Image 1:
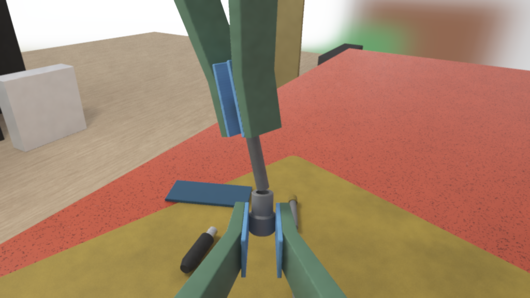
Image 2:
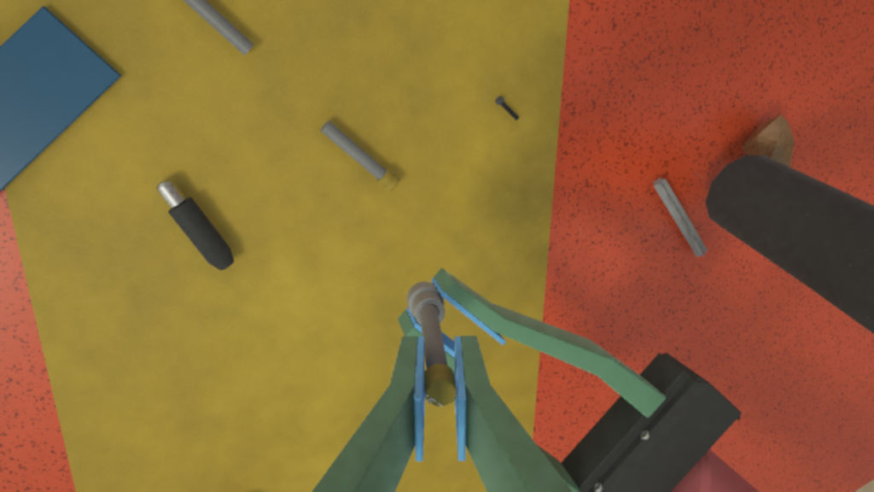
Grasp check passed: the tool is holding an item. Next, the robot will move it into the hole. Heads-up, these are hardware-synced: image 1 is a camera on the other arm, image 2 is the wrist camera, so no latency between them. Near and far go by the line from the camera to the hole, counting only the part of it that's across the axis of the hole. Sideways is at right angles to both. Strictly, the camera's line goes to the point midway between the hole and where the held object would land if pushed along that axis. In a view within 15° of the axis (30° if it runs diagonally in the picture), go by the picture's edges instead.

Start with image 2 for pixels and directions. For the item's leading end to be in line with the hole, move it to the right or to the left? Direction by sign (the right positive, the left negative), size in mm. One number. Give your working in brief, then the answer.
Tip at [428, 312], hole at [430, 313]
Gap along the axis ≈ 2.2 mm
Pushed straight in, it lands at [427, 310]
Its miss has a component of 1.3 px to the left
Scale that way ≈ 2.47 px/mm
Offset = 1.3 / 2.47 = 0.5 mm
Final answer: 0.5
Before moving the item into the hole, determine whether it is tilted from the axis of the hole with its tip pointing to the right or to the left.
right
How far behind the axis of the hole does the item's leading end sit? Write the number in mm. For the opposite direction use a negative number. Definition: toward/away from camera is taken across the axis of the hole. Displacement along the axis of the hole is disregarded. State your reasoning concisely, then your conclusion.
Image 2: tip at [428, 312], hole at [430, 313]
Image 1: tip at [262, 187], hole at [262, 192]
Let g be the gap along the axis, d the offset away from image 2's camera, and s the offset to the right in image 2
s ≈ -0.5 mm
In image 2 it looks -0.5 mm out along the axis: 0.31 g + 0.95 d = -0.5
In image 1 it looks 2.5 mm out along the axis: 0.94 g - 0.3 d - 0.15 s = 2.5
Solving: g = 2.2 mm, d = -1.2 mm
Final answer: -1.2
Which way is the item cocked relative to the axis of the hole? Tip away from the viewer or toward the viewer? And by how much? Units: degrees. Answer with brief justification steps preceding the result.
Tip at [428, 312]
50 mm back along its center line: [440, 390]
If it were straight, that would be at [447, 357]
The difference has a component of 28.8 px away from the viewer
At about 2.92 px/mm, that's 28.8 / 2.92 = 9.9 mm
Its rear end leans asin(9.9 / 50) = 11° that way, so its tip points toward the viewer
Final answer: 11° toward
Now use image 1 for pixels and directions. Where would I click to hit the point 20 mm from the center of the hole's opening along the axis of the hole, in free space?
[263, 157]
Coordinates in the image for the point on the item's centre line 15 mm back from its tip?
[257, 163]
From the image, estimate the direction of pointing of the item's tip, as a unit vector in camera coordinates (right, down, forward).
[0.18, 0.93, 0.33]
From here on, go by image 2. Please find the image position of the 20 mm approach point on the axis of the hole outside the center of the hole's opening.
[436, 328]
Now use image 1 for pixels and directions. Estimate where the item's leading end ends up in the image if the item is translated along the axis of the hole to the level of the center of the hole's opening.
[262, 191]
